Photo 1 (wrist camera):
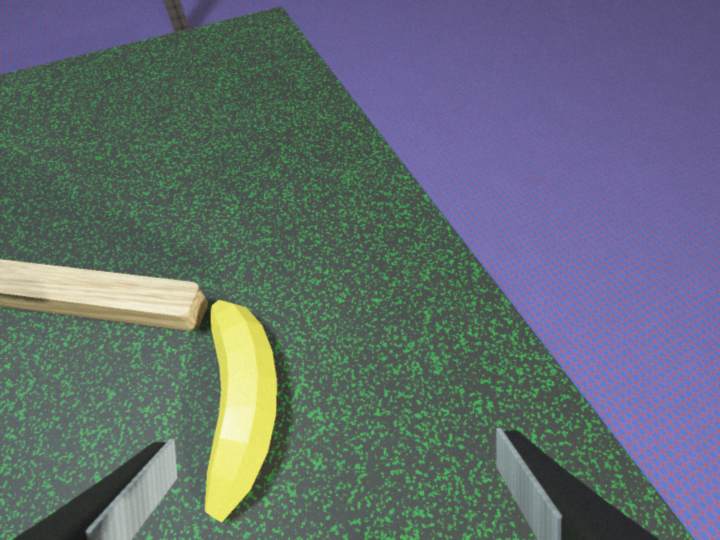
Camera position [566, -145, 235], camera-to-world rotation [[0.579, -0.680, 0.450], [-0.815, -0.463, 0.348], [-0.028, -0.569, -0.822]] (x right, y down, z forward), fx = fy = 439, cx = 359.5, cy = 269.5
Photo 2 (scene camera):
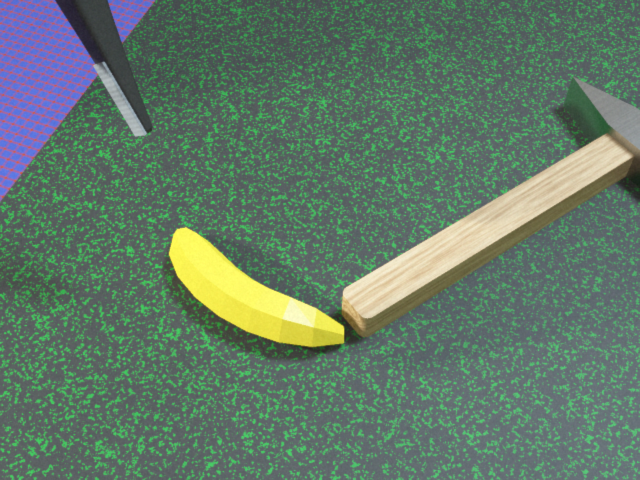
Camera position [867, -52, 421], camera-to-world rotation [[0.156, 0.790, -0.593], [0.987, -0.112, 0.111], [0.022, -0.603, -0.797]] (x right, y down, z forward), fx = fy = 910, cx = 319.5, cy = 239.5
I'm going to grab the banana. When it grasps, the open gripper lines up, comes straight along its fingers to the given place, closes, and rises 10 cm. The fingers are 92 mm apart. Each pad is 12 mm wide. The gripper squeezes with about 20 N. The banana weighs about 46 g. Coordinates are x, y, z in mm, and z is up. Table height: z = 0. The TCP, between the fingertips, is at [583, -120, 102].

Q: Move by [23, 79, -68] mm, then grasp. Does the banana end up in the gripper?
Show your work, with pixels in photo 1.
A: Open fingertips: [156, 351] and [339, 345]
Their height above the table: 33 mm
Way in: clear.
Between the pads: nothing. They close 6 mm short of it.
Answer: No.

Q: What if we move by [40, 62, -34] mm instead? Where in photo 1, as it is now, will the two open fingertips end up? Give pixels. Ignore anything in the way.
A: [179, 309] and [387, 302]

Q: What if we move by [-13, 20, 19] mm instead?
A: [59, 437] and [420, 425]

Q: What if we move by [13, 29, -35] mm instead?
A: [184, 403] and [420, 395]

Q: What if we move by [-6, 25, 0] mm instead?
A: [104, 425] and [408, 415]

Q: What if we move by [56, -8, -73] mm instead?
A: [334, 399] and [527, 392]
